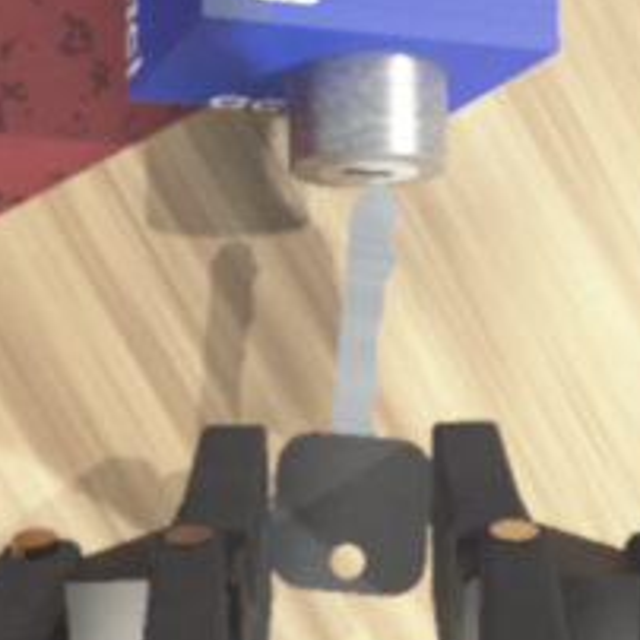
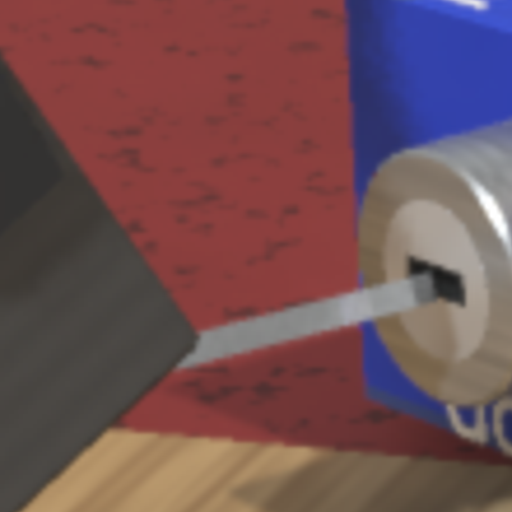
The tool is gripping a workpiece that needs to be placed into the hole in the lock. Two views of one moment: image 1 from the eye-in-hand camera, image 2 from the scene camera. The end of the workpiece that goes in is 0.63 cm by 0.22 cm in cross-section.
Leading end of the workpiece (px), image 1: [378, 187]
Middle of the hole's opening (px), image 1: [368, 172]
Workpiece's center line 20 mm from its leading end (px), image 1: [364, 347]
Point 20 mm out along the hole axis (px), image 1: [371, 333]
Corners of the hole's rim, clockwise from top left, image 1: [339, 173], [346, 168], [397, 172], [389, 176]
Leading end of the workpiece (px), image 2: [427, 288]
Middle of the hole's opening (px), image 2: [436, 280]
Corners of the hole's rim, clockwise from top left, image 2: [407, 254], [464, 274], [465, 307], [408, 286]
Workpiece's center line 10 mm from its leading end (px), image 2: [312, 318]
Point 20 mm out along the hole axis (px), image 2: [221, 346]
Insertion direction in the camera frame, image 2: [0.78, -0.30, 0.55]
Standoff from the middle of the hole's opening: 1.9 mm
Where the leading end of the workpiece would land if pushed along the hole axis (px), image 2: [446, 282]
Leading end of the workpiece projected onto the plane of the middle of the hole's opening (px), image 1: [377, 172]

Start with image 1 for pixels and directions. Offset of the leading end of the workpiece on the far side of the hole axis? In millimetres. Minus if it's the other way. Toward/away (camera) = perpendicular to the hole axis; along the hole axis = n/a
0.4

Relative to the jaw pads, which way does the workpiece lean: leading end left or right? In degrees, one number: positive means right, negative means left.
5.8

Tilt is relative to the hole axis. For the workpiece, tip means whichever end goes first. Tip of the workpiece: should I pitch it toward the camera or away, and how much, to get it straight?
Toward, 2.1°

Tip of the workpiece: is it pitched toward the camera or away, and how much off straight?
Away, 2.1°

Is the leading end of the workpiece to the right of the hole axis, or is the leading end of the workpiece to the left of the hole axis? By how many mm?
Right, 1.2 mm

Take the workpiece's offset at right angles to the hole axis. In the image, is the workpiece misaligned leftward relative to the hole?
No

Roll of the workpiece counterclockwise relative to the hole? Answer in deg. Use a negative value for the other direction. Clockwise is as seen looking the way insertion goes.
22.0

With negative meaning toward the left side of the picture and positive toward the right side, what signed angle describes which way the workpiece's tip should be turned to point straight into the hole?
-5.8°
